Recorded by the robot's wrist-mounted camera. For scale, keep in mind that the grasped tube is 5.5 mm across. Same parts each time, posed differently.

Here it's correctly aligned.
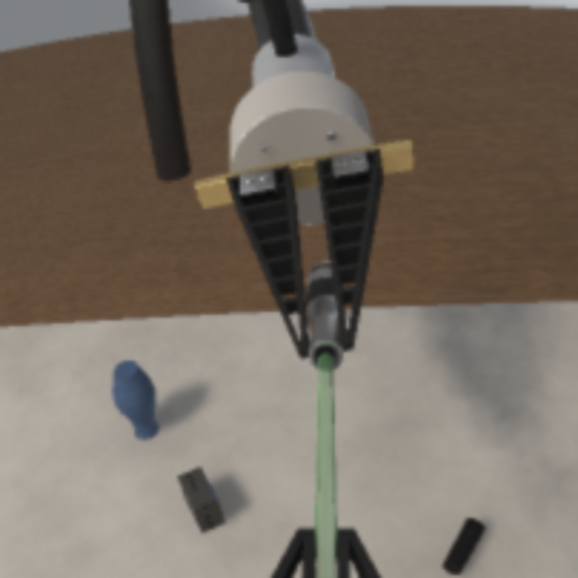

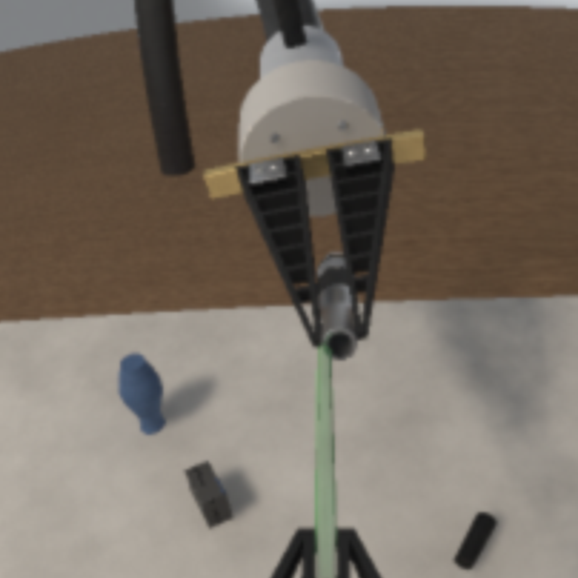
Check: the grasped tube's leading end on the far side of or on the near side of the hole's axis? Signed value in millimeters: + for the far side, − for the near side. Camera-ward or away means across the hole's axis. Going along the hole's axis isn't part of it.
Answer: +2

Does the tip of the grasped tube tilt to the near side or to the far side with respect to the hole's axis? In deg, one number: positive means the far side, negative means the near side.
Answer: -1.8

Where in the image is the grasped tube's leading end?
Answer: [324, 351]

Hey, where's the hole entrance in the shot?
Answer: [339, 344]

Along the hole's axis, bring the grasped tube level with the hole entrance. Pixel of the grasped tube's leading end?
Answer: [324, 350]

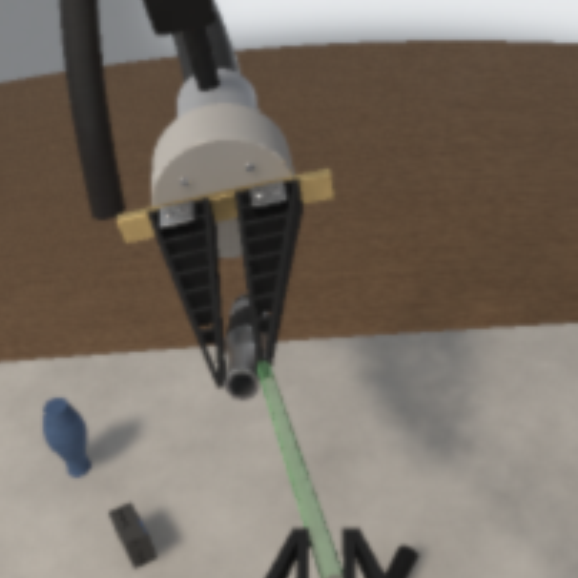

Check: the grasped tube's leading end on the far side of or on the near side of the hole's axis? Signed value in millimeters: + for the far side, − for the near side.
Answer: -8

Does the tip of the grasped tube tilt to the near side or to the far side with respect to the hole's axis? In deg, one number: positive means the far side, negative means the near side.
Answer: -1.3

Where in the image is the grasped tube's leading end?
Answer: [263, 367]

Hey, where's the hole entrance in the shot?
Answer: [241, 384]

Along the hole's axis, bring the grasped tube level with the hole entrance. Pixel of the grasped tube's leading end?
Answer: [263, 366]

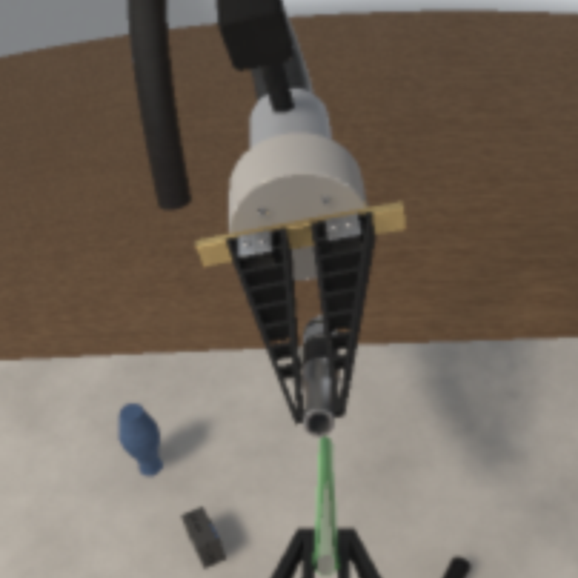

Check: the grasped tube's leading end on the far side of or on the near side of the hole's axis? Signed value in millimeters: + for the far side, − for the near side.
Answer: -1

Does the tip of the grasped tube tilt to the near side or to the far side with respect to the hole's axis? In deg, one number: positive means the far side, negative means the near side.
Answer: +16.8

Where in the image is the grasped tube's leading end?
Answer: [325, 443]

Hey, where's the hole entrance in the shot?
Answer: [319, 423]

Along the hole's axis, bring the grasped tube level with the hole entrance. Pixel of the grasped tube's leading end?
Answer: [325, 422]

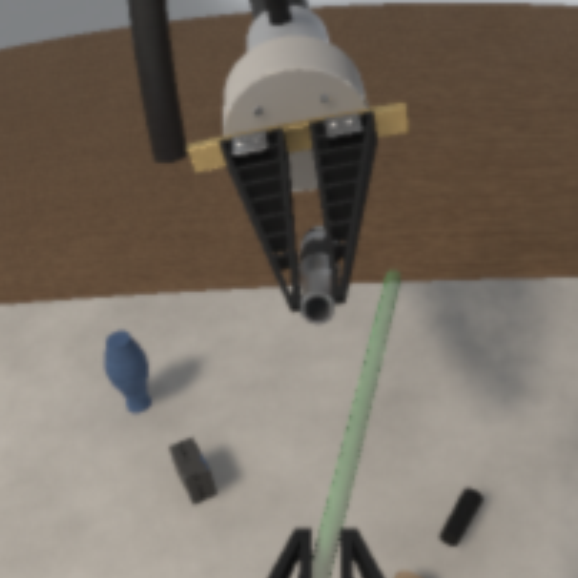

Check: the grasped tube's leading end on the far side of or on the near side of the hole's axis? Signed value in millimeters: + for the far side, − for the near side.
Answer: -12

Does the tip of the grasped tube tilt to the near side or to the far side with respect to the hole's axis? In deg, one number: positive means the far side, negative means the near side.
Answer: -16.5

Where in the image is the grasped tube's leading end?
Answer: [393, 276]

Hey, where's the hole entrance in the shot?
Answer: [317, 308]

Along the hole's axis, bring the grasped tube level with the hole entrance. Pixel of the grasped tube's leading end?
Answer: [390, 267]
